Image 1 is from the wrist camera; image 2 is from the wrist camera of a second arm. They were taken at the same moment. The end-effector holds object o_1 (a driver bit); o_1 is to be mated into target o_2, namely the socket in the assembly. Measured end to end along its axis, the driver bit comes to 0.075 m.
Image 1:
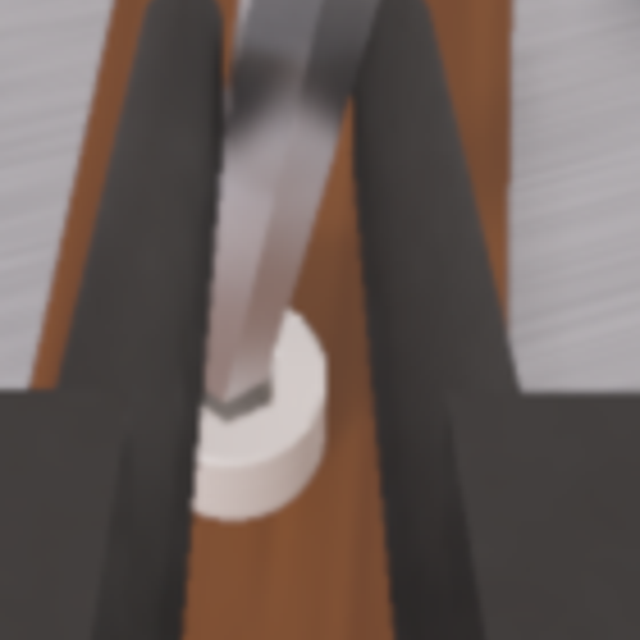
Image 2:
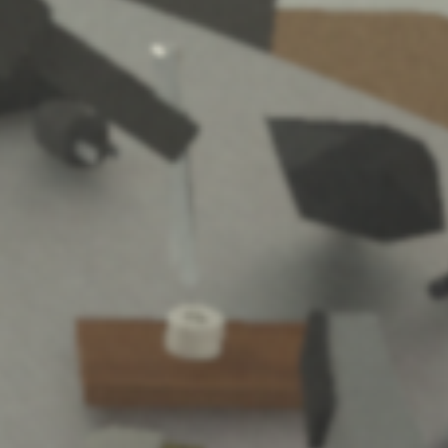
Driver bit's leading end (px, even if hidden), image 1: (225, 354)
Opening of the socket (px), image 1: (232, 373)
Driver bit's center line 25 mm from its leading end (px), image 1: (251, 242)
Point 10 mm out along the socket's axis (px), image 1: (230, 313)
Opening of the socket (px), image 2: (196, 316)
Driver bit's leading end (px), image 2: (185, 282)
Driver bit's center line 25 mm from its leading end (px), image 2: (180, 208)
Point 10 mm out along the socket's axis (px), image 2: (200, 286)
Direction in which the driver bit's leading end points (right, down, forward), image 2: [0.09, 0.81, 0.58]
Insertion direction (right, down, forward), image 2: [-0.08, 0.88, 0.46]
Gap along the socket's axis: 11.4 mm
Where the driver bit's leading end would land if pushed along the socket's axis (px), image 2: (182, 316)
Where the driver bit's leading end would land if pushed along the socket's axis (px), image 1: (228, 422)

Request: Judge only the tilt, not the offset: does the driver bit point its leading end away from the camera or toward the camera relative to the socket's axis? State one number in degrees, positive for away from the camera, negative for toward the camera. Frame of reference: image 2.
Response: 9

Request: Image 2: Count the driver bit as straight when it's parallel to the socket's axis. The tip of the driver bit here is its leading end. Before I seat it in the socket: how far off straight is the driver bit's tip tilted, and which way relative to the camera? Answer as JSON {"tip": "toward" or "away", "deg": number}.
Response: {"tip": "away", "deg": 9}

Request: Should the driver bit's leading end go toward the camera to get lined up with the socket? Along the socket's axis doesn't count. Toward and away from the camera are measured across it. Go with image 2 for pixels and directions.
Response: No

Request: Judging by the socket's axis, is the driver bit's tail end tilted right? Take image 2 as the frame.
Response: No

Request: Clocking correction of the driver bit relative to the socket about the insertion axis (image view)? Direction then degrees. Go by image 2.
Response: CW 6 deg

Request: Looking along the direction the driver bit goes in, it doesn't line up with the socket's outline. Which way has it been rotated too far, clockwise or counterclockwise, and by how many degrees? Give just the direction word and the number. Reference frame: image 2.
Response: counterclockwise 6

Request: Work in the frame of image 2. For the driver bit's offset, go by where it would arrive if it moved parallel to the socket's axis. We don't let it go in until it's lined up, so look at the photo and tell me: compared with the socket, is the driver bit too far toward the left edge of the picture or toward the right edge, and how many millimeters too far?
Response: Toward the left edge, 4.4 mm

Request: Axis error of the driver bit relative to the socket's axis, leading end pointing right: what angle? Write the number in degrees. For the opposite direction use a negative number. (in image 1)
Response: -5

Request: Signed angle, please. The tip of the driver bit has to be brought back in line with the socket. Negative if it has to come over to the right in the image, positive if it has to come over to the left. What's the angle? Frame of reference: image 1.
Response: -5°
